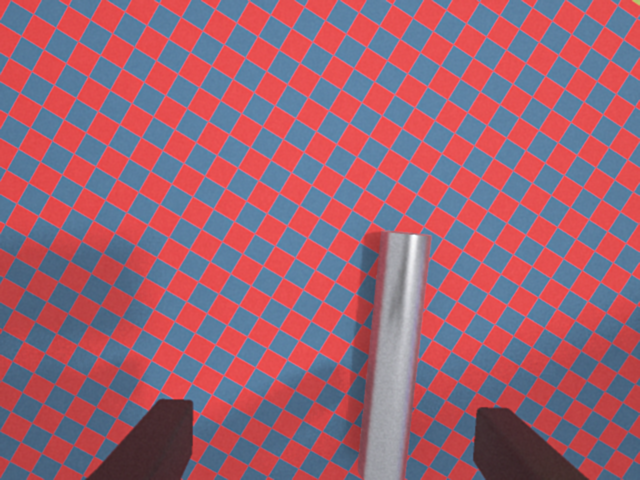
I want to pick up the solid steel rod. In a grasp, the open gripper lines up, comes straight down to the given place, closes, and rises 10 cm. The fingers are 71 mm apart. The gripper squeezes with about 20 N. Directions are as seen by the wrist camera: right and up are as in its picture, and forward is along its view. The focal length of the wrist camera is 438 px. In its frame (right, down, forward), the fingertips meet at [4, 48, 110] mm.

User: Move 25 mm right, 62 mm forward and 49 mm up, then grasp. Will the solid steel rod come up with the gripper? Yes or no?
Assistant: Yes

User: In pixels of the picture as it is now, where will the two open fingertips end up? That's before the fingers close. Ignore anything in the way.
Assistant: [302, 234] and [482, 241]

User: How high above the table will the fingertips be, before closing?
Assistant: 9 mm

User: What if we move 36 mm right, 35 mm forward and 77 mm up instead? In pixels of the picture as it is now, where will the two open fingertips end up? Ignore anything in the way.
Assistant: [334, 147] and [545, 157]

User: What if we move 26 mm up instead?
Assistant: [193, 325] and [474, 334]

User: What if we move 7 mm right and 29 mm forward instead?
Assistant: [240, 389] and [463, 395]
